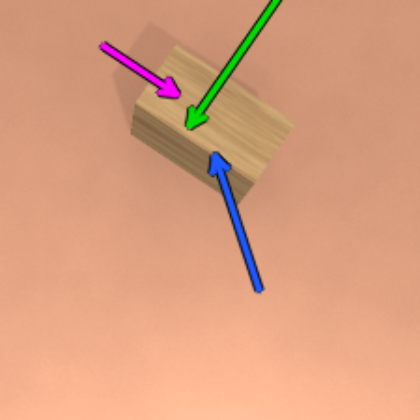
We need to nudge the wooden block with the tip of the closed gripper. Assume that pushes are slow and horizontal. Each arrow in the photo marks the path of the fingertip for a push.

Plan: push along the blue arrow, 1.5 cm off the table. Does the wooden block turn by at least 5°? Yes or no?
Yes
